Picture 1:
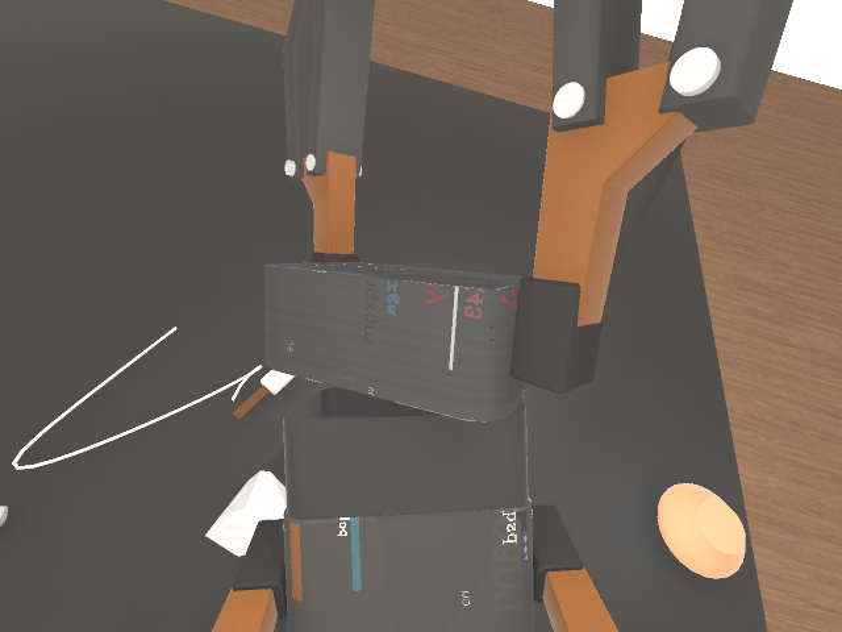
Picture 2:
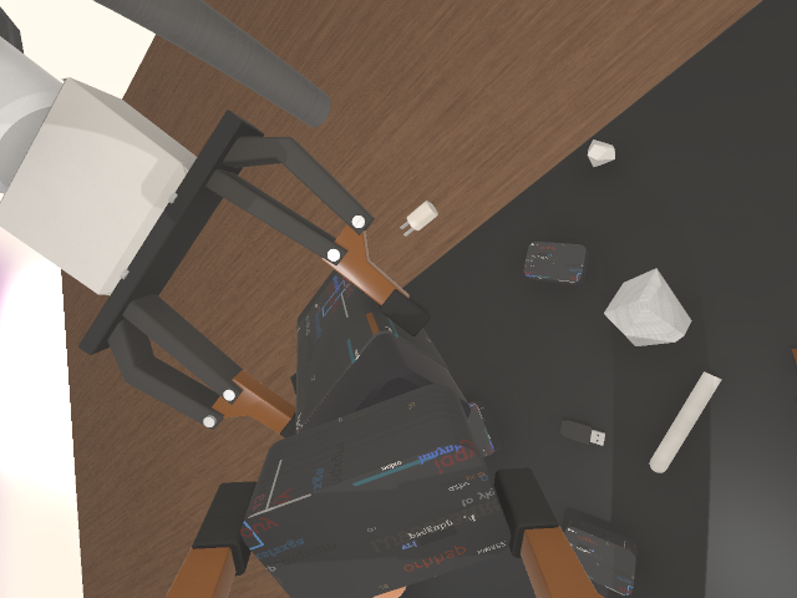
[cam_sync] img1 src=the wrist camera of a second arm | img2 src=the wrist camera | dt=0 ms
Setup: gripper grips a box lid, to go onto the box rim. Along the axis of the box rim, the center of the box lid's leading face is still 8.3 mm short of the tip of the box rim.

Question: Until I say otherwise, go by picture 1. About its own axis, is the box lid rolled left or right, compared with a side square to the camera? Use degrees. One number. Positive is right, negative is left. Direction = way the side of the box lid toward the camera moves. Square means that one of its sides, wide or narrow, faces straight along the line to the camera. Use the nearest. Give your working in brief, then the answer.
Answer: Across its leading end, its midline runs from (311, 347) to (526, 393)
Square to the camera, that would run from (283, 361) to (524, 373)
So it's rolled about 28° left
=> -28

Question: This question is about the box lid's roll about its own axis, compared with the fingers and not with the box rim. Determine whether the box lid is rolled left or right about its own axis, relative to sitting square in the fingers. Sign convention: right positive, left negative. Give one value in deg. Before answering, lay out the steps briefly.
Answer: Across its leading end, its midline runs from (311, 347) to (526, 393)
Square in the fingers, that would run from (342, 341) to (502, 409)
So it's rolled about 22° right
=> 22

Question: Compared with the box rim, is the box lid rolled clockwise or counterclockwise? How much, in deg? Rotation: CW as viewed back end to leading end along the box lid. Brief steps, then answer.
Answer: Across its leading end, its midline runs from (311, 347) to (526, 393)
Matched to the box rim, that would run from (282, 362) to (523, 372)
So it's rolled about 29° clockwise
=> Clockwise, 29 deg

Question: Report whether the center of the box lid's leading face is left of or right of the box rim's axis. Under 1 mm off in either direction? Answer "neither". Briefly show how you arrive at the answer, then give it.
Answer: Leading end at (404, 367), box rim at (405, 396)
Gap along the axis ≈ 8.3 mm
Pushed straight on, it lands at (405, 401)
Its miss has a component of 0.1 px right
Scale that way ≈ 3.97 px/mm
Offset = 0.1 / 3.97 = 0.0 mm
=> neither

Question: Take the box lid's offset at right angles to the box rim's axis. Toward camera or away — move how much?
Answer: 4.8 mm away from the camera.

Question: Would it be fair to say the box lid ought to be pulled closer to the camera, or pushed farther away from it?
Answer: pushed

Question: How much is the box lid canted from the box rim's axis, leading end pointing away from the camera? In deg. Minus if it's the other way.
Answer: 9
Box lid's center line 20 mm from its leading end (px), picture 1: (409, 286)
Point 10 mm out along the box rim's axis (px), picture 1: (404, 358)
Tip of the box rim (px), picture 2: (385, 447)
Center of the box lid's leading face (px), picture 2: (379, 462)
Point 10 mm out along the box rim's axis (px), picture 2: (392, 472)
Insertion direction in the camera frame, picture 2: [-0.23, -0.39, 0.89]
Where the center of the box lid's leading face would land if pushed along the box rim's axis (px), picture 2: (374, 442)
